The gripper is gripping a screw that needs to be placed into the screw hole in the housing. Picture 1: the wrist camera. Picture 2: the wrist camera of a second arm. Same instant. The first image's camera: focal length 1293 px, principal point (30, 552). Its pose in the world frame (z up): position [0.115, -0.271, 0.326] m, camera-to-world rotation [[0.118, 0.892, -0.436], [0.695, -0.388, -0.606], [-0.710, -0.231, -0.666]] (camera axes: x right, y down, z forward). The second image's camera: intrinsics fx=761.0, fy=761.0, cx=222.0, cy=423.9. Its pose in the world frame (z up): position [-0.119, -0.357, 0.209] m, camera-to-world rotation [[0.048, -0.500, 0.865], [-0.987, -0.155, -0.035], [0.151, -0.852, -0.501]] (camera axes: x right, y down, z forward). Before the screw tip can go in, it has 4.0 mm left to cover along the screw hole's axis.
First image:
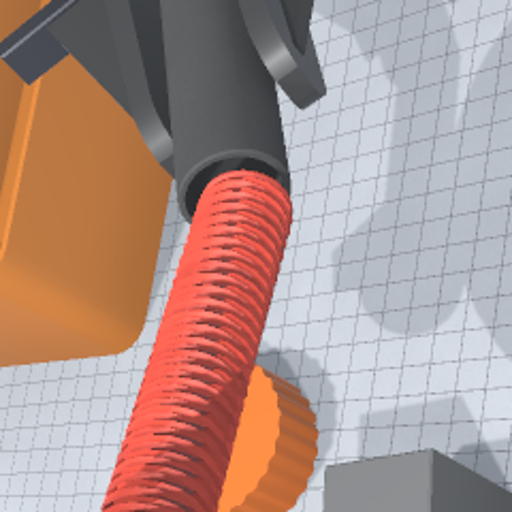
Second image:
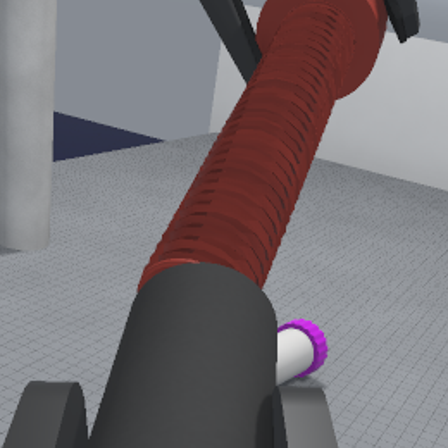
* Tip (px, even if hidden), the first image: (246, 206)
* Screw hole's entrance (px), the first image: (234, 196)
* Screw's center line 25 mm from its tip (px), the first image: (216, 312)
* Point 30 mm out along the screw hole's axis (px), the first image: (250, 329)
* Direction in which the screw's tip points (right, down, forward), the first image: [0.28, -0.80, 0.53]
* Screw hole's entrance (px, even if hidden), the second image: (203, 328)
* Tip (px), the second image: (190, 310)
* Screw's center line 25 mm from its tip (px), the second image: (240, 203)
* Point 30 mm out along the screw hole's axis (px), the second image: (220, 226)
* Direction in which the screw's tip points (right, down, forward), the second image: [-0.28, 0.74, -0.61]
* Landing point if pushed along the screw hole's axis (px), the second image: (187, 326)
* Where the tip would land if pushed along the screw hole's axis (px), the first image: (244, 189)
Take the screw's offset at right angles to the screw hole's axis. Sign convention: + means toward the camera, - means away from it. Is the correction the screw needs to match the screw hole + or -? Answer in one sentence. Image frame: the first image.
The correction is -.
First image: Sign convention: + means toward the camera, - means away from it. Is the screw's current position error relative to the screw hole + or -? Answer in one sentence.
The error is +.
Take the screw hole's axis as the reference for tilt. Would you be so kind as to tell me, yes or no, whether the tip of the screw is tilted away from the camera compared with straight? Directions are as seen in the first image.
Yes
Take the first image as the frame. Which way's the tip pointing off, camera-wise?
Away from the camera.
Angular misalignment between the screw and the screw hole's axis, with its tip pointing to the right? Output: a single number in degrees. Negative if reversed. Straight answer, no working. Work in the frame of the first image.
15
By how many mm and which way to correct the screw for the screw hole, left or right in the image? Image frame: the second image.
2 mm right
